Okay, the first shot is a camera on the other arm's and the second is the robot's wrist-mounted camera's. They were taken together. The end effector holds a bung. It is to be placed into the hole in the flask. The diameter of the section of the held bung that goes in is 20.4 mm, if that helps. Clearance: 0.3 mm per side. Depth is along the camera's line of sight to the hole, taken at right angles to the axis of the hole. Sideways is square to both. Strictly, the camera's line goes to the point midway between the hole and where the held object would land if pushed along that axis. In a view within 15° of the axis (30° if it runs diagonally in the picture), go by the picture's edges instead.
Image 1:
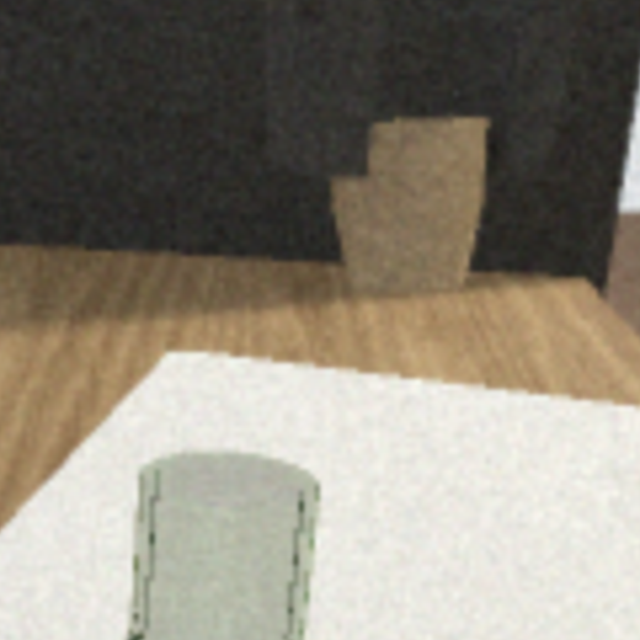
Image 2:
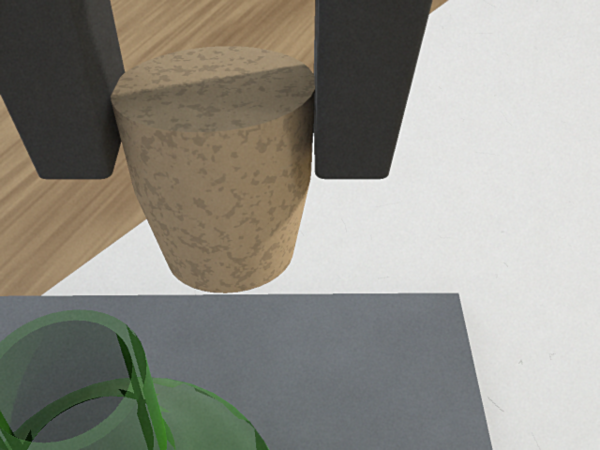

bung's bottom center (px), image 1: [407, 285]
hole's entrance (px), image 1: [229, 480]
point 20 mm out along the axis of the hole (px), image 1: [240, 341]
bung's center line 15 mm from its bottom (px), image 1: [406, 176]
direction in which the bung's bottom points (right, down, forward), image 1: [0.05, 0.97, 0.24]
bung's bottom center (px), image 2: [230, 251]
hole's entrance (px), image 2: [61, 377]
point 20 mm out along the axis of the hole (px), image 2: [24, 292]
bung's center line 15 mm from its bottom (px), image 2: [220, 145]
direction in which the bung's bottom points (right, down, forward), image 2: [0.02, 0.82, 0.58]
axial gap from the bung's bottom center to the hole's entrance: 25.8 mm
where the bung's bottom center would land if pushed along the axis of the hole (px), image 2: [242, 367]
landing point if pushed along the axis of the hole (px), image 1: [386, 458]
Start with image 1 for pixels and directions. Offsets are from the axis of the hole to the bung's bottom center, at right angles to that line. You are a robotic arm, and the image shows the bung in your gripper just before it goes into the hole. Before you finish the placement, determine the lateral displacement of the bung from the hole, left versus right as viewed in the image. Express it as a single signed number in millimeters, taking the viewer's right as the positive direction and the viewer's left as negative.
+21.8 mm
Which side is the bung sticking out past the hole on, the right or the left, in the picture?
right
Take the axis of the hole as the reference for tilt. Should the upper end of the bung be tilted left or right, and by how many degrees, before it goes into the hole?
Right, 7 degrees
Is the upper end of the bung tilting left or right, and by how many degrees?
Left, 7 degrees
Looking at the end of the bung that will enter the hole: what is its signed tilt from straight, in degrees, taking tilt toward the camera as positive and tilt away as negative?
8°
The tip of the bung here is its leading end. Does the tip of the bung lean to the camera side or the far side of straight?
It leans to the camera side, by 8°.
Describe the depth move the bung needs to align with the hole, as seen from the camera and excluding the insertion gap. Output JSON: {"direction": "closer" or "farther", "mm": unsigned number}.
{"direction": "closer", "mm": 15.7}
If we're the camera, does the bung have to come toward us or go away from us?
toward us
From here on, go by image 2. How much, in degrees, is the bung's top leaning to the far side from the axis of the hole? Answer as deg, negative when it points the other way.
10
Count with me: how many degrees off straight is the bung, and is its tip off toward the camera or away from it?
10 degrees, toward the camera.
